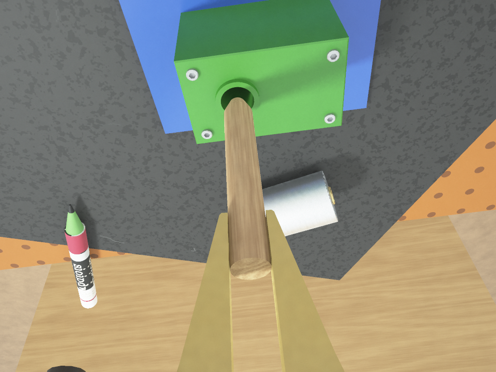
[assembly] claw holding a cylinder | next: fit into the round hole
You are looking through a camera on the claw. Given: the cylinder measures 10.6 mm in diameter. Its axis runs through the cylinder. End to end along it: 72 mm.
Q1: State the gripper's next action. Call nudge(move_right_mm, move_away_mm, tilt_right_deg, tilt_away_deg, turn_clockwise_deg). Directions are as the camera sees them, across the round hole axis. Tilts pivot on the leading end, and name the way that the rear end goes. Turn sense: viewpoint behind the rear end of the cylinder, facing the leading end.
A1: nudge(0.1, -0.4, 0, 0, 0)
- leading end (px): [237, 104]
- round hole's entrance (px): [237, 101]
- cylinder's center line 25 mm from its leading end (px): [240, 147]
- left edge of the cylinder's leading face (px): [229, 104]
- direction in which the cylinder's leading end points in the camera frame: [-0.07, -0.73, 0.68]
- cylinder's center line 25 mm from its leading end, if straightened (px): [240, 147]
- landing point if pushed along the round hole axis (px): [237, 102]
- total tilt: 0°
